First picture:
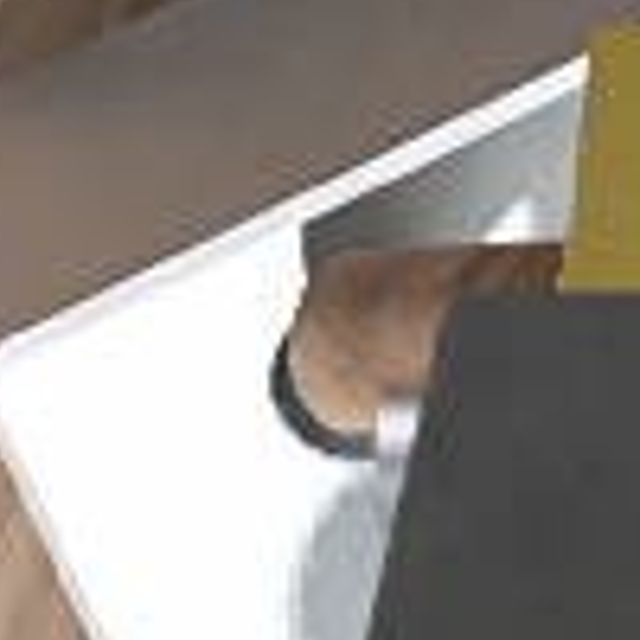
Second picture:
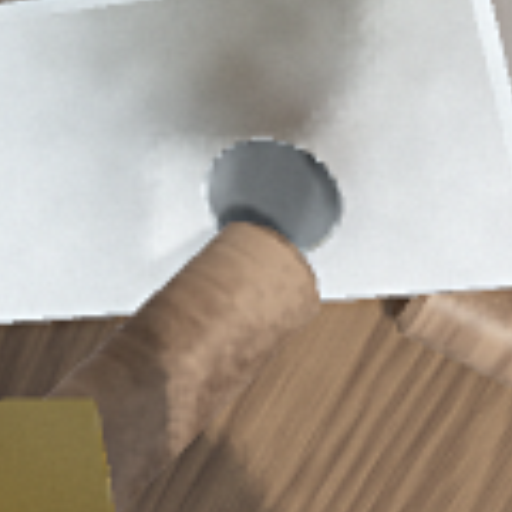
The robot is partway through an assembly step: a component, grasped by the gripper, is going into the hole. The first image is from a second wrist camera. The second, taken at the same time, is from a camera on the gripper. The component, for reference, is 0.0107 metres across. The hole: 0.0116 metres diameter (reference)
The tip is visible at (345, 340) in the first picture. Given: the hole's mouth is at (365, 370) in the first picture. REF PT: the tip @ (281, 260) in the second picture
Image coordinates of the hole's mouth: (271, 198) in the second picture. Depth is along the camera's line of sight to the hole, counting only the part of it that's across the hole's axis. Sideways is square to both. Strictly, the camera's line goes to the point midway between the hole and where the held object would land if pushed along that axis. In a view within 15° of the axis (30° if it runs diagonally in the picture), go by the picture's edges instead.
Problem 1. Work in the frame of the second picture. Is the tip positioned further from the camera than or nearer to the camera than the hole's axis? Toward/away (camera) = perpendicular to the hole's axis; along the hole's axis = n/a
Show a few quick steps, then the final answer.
The second picture: tip at (281, 260), hole at (271, 198)
The first picture: tip at (345, 340), hole at (365, 370)
Let g be the gap along the axis, d the offset away from the second picture's camera, and s the offset to the right in the second picture
s ≈ 2.3 mm
In the second picture it looks 4.8 mm out along the axis: 0.59 g + 0.81 d - 0.01 s = 4.8
In the first picture it looks -2.2 mm out along the axis: 0.47 g - 0.78 d - 0.42 s = -2.2
Solving: g = 3.3 mm, d = 3.6 mm
Answer: further
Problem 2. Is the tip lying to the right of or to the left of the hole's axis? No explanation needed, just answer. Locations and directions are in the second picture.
right
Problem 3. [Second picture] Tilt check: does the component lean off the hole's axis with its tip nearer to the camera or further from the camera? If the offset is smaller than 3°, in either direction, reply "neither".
nearer
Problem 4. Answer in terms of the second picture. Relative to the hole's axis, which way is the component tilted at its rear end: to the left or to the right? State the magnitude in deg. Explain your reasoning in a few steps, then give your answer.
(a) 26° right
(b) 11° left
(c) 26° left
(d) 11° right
Tip at (281, 260)
20 mm back along its center line: (121, 415)
If it were straight, that would be at (235, 416)
The difference has a component of 111.7 px to the left
At about 12.88 px/mm, that's 111.7 / 12.88 = 8.7 mm
Its rear end leans asin(8.7 / 20) = 26° that way, so its tip points to the right
Answer: c
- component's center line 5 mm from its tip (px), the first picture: (396, 339)
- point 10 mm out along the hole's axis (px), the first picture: (397, 444)
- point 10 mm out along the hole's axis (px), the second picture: (249, 268)
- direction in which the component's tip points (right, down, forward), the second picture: [0.72, -0.59, 0.37]
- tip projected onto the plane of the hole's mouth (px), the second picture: (287, 238)
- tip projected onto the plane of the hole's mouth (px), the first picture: (335, 318)
